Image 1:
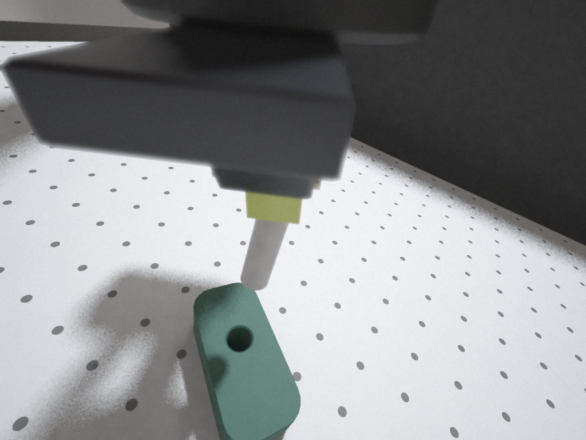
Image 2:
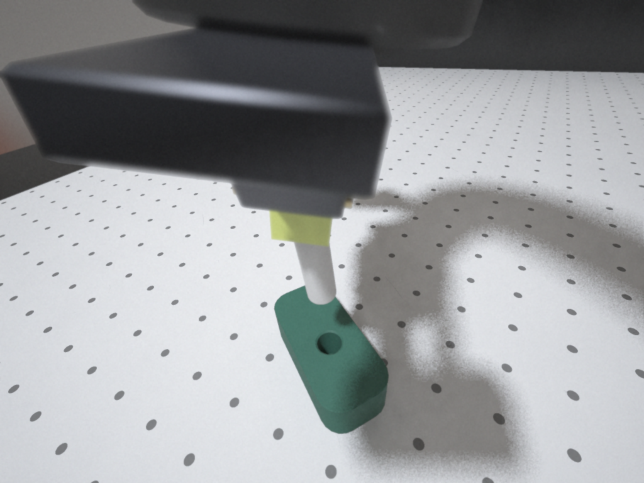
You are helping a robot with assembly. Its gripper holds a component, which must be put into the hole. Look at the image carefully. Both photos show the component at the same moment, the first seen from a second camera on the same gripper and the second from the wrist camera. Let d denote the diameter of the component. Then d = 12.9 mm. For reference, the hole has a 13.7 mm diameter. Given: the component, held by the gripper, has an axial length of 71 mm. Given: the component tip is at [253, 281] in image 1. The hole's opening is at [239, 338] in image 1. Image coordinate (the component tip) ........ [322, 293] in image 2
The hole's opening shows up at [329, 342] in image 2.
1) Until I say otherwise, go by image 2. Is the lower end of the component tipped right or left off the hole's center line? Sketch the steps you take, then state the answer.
Lower end at [322, 293]
20 mm back along its center line: [316, 264]
If it were straight, that would be at [319, 260]
The difference has a component of 3.0 px left
At about 2.49 px/mm, that's 3.0 / 2.49 = 1.2 mm
Its top leans asin(1.2 / 20) = 3° that way, so its lower end points right
Final answer: right
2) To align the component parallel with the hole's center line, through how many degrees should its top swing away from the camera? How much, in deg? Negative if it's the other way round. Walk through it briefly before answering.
Lower end at [322, 293]
20 mm back along its center line: [316, 264]
If it were straight, that would be at [319, 260]
The difference has a component of 3.3 px towards the camera
At about 1.67 px/mm, that's 3.3 / 1.67 = 2.0 mm
Its top leans asin(2.0 / 20) = 6° that way, so its lower end points away from the camera
Final answer: 6
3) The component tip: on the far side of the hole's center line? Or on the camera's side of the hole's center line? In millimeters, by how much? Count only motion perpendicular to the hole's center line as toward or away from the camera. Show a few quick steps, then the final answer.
Image 2: lower end at [322, 293], hole at [329, 342]
Image 1: lower end at [253, 281], hole at [239, 338]
Let g be the gap along the axis, d the offset away from image 2's camera, and s the offset to the right in image 2
s ≈ -1.2 mm
In image 2 it looks 20.5 mm out along the axis: 0.55 g + 0.83 d + 0.01 s = 20.5
In image 1 it looks 24.5 mm out along the axis: 0.44 g - 0.89 d - 0.12 s = 24.5
Solving: g = 45.0 mm, d = -5.1 mm
Final answer: camera's side, 5.1 mm
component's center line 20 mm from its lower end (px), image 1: [263, 249]
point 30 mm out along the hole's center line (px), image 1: [246, 309]
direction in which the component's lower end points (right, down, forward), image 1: [-0.28, 0.79, 0.54]
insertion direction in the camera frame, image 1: [-0.23, 0.74, 0.63]
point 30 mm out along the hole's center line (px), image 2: [326, 306]
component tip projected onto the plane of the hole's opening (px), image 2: [327, 350]
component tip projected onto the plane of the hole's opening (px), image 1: [242, 329]
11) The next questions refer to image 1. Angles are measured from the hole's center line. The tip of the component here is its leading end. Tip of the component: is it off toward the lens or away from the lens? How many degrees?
Toward the lens, 6°
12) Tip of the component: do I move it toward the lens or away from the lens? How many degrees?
Away from the lens, 6°
